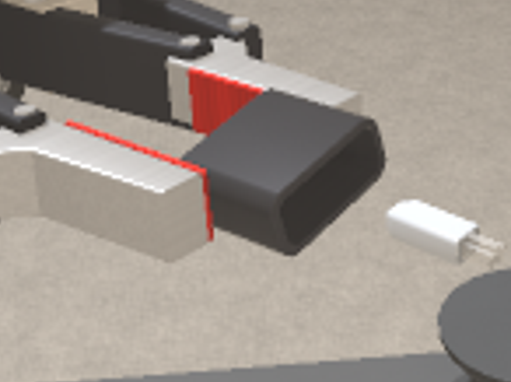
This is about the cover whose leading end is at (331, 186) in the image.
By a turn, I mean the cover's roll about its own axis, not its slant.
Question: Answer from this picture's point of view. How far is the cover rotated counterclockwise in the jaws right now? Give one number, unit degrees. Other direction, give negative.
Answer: 14
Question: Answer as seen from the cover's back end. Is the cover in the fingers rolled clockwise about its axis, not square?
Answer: yes
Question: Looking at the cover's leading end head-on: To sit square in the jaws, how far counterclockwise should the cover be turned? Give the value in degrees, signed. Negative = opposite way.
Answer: -14
